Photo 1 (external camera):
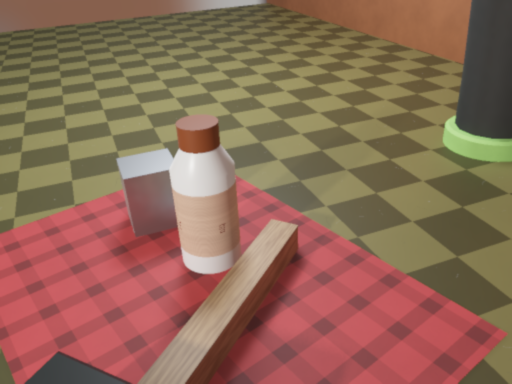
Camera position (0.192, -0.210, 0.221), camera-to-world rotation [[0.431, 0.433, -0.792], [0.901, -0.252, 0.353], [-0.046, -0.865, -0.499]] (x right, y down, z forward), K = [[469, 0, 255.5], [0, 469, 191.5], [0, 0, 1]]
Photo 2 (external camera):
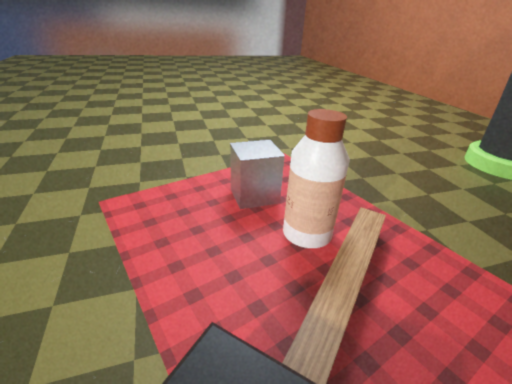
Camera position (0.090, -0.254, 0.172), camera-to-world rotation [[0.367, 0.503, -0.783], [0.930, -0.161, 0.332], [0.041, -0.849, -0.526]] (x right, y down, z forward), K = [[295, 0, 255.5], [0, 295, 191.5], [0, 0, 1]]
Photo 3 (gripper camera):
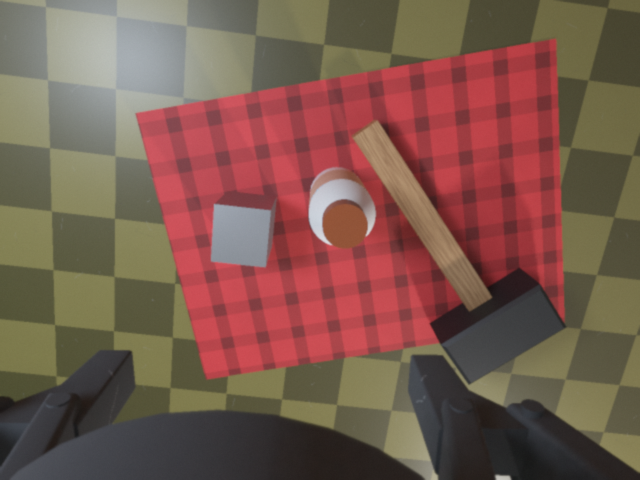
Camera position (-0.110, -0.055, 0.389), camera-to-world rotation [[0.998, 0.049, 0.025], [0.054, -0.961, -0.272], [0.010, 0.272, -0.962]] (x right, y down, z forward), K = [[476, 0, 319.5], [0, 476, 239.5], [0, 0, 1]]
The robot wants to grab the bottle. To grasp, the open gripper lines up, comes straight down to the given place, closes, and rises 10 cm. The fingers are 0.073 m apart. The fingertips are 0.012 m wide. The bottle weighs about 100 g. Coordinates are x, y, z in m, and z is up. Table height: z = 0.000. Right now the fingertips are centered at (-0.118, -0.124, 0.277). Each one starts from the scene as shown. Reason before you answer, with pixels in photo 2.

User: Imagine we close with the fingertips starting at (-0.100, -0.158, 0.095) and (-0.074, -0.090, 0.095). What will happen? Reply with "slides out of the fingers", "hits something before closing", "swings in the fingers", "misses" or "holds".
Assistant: Open fingertips: (277, 131) and (373, 135)
Their height above the table: 0.095 m
Way in: clear.
The fingers overlap it by 0.014 m from their tips.
Width at the pads: 0.027 m
Once gripped, the pads press on it head-on.
Weight: about 100 g
Center of mass: (315, 187), 0.001 m horizontally from the middle of where it's gripped
The pads can hold that.
Answer: holds

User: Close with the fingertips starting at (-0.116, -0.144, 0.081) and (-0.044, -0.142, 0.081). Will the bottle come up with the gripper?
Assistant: Open fingertips: (283, 139) and (336, 180)
Their height above the table: 0.081 m
Way in: clear.
The fingers overlap it by 0.028 m from their tips.
They meet a corner or a slope.
That's too steep for friction to hold.
Answer: No.

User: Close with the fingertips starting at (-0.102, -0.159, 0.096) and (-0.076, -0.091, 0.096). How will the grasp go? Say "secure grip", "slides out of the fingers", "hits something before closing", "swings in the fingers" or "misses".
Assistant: Open fingertips: (275, 129) and (371, 132)
Their height above the table: 0.096 m
Way in: clear.
The fingers overlap it by 0.013 m from their tips.
Width at the pads: 0.027 m
Once gripped, the pads press on it head-on.
Weight: about 100 g
Center of mass: (315, 187), 0.001 m horizontally from the middle of where it's gripped
The pads can hold that.
Answer: secure grip
